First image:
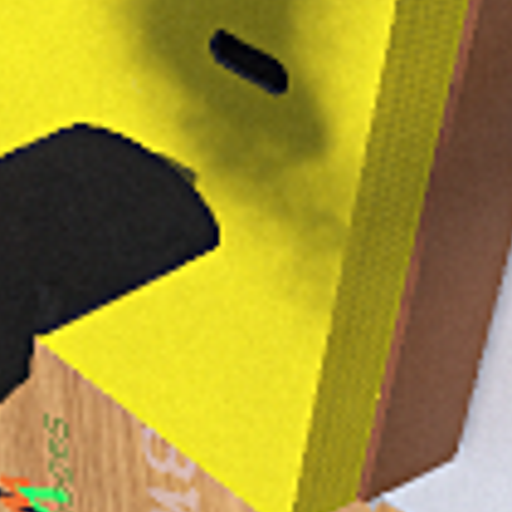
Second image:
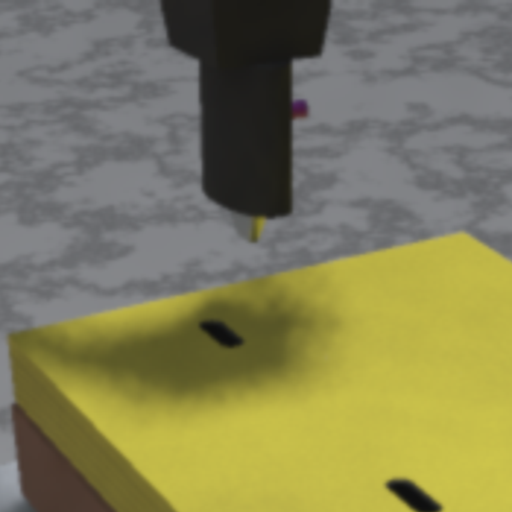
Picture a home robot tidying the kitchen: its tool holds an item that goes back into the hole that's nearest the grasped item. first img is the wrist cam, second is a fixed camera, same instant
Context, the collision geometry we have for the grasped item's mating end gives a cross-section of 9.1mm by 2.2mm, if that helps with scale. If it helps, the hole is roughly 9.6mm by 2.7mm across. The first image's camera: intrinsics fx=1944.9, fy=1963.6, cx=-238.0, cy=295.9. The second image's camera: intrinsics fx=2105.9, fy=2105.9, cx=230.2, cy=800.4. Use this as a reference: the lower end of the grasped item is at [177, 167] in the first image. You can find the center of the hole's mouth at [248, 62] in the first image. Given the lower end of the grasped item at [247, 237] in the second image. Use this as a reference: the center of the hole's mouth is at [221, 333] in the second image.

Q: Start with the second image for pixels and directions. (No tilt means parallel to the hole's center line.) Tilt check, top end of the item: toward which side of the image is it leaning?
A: Right
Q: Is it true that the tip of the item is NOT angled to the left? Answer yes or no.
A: no
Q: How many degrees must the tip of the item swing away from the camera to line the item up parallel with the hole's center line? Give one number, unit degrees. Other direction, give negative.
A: 4
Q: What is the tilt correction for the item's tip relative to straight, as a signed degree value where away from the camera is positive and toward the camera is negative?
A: +4°
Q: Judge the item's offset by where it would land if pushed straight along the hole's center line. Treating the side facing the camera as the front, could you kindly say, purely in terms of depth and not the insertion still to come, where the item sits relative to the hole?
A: Behind it
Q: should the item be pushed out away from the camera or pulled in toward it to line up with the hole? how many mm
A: pulled in toward the camera, 6 mm
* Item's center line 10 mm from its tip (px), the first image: [98, 205]
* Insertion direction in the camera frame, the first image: [0.84, -0.30, 0.45]
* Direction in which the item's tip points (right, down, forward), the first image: [0.81, -0.37, 0.45]
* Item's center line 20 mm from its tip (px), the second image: [245, 88]
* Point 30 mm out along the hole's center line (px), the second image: [210, 117]
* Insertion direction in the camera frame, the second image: [0.05, 0.81, 0.59]
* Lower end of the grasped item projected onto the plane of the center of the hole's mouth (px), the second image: [250, 315]
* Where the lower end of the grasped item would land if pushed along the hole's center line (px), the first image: [265, 135]
